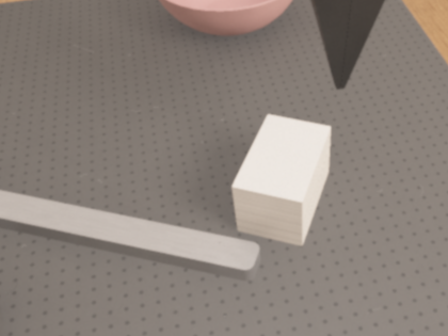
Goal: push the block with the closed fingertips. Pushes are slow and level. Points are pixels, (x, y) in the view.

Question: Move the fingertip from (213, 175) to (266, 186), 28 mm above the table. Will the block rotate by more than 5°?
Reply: Yes
